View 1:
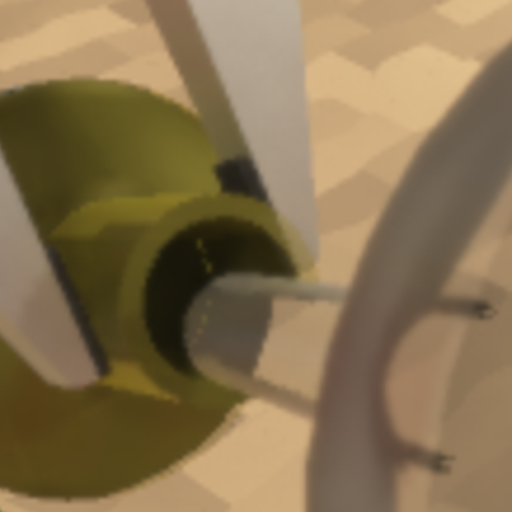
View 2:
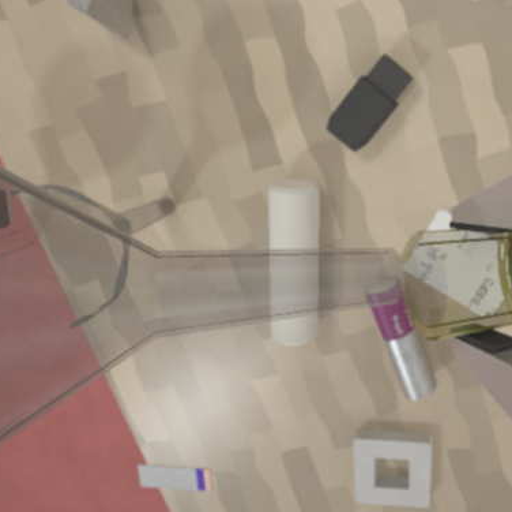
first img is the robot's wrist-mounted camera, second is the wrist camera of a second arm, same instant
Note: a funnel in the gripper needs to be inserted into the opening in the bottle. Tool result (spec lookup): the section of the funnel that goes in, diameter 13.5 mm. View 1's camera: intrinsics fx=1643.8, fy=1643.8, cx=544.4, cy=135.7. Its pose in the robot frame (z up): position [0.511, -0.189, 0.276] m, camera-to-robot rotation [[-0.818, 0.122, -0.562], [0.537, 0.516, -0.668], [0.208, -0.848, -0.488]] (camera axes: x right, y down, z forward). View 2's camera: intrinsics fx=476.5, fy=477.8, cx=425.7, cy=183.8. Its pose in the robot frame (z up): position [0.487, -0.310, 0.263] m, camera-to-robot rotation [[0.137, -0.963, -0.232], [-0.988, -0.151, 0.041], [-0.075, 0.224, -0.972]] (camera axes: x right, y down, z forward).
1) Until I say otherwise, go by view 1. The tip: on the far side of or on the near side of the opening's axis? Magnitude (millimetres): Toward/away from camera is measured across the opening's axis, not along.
near side, 1 mm
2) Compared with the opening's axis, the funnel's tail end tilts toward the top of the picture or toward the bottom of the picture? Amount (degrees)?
down, 3°
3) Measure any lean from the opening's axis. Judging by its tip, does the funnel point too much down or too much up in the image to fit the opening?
up
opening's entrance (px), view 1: (223, 299)
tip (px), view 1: (236, 329)
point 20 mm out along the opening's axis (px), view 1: (310, 308)
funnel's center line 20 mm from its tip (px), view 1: (330, 352)
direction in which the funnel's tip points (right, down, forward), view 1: [-0.57, -0.01, 0.82]
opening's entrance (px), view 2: (424, 284)
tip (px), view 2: (392, 275)
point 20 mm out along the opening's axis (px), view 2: (329, 296)
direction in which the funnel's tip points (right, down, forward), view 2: [0.89, 0.02, 0.46]
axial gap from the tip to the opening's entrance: 6 mm
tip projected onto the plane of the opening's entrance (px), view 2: (420, 272)
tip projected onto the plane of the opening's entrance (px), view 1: (210, 325)
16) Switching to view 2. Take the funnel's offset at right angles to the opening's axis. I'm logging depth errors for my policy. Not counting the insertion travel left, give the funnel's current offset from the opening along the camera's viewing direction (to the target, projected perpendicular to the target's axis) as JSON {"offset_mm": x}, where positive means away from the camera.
{"offset_mm": 1}
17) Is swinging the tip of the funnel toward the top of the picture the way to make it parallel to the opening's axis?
yes
